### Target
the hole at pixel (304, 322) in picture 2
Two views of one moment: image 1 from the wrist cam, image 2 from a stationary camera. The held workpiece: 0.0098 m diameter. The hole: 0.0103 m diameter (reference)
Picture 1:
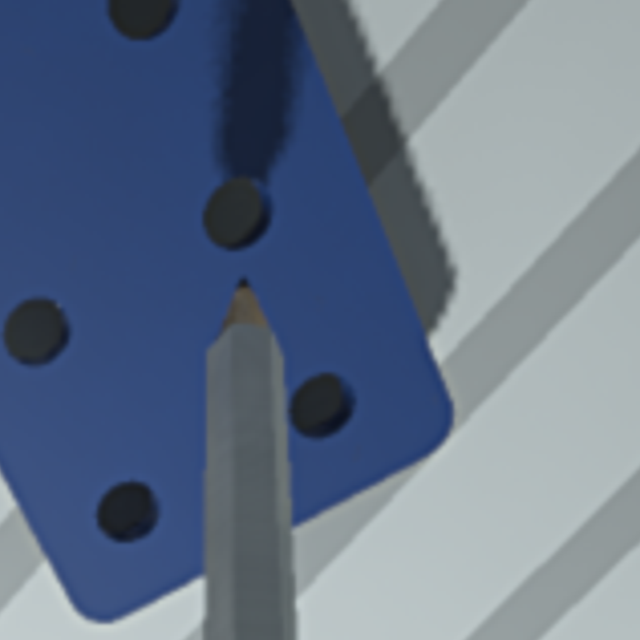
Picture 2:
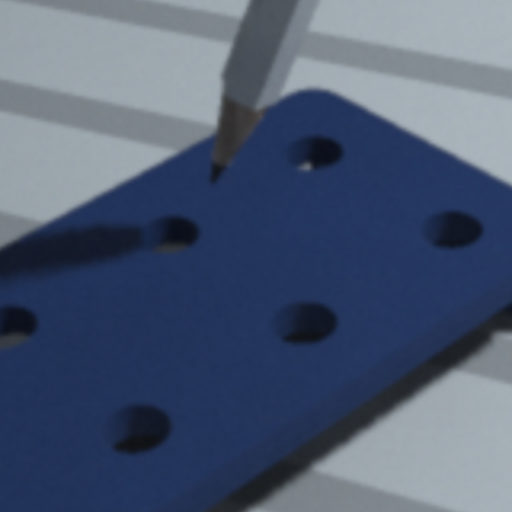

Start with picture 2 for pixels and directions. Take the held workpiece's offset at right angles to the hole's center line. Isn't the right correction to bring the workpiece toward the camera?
Yes
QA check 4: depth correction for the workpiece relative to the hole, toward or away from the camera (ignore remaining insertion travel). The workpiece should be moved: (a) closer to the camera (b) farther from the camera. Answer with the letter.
a
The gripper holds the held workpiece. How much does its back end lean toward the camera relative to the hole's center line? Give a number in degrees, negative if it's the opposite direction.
10
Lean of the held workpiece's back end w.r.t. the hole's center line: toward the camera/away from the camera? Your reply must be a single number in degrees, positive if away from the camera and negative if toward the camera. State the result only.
-10
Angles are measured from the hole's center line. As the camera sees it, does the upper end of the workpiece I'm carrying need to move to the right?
No
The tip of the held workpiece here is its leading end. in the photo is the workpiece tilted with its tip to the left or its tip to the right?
left
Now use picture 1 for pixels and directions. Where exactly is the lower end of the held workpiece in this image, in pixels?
[243, 280]
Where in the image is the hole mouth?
[36, 332]
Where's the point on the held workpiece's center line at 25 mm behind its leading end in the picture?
[245, 368]
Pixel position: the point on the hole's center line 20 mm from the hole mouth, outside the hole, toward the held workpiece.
[60, 358]
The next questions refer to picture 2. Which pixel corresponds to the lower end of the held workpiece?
[212, 182]
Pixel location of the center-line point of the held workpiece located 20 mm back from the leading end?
[247, 93]
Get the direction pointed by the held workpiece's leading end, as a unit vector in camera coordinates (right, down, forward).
[-0.30, 0.72, 0.63]
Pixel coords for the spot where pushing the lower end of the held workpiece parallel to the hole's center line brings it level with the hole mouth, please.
[216, 229]
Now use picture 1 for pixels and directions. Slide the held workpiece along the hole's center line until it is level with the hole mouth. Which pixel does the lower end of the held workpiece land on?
[224, 270]
